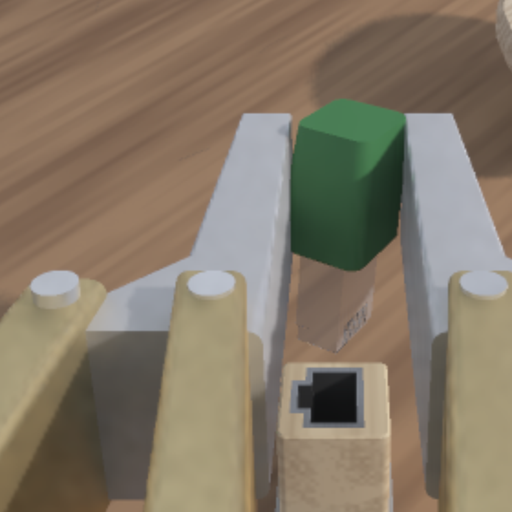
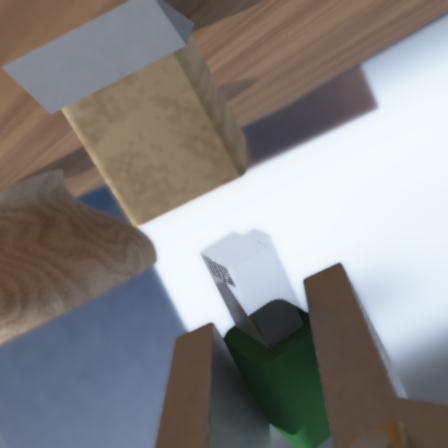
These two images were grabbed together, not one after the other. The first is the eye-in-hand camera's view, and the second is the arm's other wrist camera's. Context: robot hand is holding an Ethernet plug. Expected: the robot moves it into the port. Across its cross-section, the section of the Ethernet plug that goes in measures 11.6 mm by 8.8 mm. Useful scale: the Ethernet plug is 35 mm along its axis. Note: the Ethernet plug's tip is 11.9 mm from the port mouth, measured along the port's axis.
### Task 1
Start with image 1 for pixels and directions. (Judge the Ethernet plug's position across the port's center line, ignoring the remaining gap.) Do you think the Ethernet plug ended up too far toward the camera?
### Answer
No

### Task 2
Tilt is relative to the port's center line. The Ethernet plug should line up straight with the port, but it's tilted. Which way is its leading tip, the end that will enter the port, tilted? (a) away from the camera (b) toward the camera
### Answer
b

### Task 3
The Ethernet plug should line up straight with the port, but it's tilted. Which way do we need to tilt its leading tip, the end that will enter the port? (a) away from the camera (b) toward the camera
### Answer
a

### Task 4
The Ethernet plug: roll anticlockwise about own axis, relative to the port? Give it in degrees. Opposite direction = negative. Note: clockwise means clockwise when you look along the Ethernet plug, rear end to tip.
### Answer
-27

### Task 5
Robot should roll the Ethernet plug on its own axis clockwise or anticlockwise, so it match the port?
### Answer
anticlockwise
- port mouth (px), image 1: (334, 396)
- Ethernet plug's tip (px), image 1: (334, 329)
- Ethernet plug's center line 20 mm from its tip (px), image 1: (345, 212)
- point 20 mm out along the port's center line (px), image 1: (333, 290)
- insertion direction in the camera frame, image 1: [0.00, 0.89, 0.45]
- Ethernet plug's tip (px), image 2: (232, 247)
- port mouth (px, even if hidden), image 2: (193, 182)
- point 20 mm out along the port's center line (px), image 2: (257, 294)
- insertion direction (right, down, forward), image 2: [-0.42, -0.81, -0.41]
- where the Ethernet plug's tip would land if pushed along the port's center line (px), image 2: (193, 179)
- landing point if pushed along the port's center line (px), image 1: (335, 390)

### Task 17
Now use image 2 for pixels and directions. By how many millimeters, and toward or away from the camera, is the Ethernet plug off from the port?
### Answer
1 mm away from the camera.

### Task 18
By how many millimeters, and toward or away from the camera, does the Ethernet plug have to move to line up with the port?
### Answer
1 mm toward the camera.
